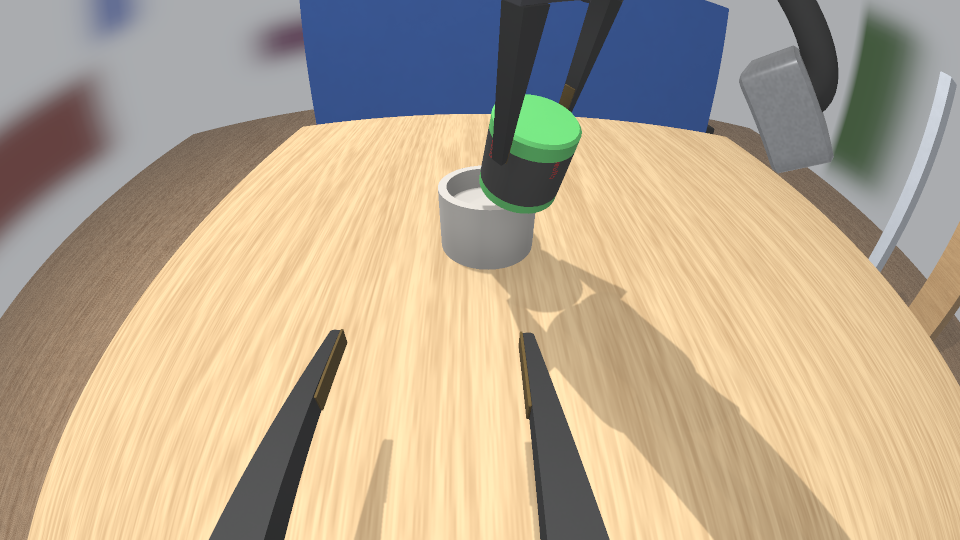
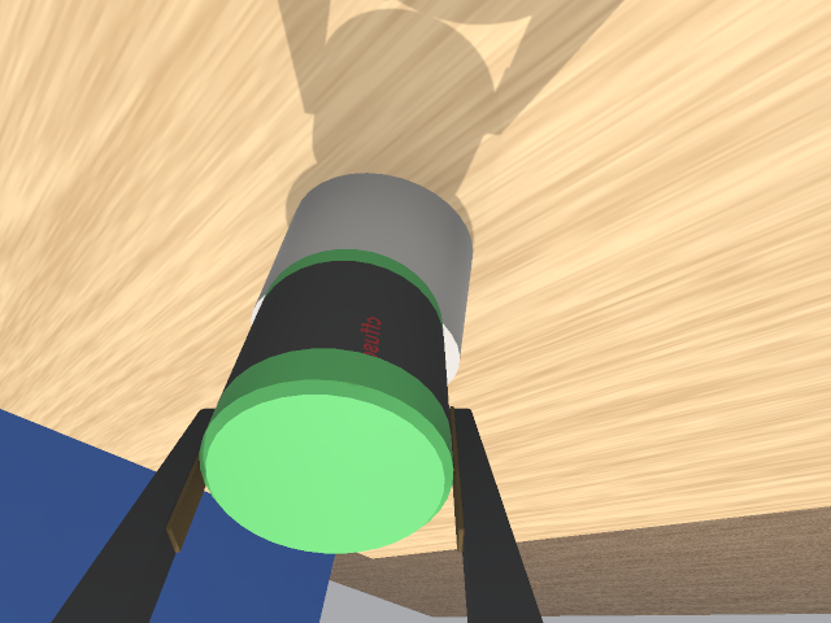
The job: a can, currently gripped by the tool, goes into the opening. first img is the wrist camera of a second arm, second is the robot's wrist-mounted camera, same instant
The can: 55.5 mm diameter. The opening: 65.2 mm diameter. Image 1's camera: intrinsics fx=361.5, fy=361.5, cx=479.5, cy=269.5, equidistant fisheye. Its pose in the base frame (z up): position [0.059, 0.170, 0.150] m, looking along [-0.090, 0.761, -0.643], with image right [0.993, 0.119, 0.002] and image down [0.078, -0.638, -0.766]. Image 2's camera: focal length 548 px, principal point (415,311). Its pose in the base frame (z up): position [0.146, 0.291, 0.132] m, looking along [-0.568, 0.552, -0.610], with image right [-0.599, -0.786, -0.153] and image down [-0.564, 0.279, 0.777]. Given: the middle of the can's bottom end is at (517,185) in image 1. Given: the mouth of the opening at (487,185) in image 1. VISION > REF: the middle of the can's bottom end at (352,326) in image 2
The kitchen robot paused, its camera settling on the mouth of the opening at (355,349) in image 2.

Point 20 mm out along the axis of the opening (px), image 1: (488,161)
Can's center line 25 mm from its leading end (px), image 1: (525,159)
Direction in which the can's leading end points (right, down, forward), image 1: [-0.13, 0.51, 0.85]
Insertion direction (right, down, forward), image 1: [0.00, 0.77, 0.64]
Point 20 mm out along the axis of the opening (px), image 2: (342,395)
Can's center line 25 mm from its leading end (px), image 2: (344,379)
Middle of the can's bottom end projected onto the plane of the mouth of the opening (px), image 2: (362,292)
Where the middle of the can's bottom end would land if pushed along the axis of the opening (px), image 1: (516,202)

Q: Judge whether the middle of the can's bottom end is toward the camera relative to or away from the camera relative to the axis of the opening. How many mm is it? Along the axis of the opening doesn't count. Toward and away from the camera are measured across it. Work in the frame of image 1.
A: Toward, 26 mm

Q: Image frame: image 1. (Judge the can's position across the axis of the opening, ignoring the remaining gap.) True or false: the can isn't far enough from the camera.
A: True

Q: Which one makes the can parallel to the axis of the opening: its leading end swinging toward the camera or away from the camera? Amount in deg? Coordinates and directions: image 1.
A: Toward, 19°

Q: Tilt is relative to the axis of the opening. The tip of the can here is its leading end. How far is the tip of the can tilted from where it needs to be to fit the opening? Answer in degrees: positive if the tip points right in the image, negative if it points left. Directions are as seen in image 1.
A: -9°

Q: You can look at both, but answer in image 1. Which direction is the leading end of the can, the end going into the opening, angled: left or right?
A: left
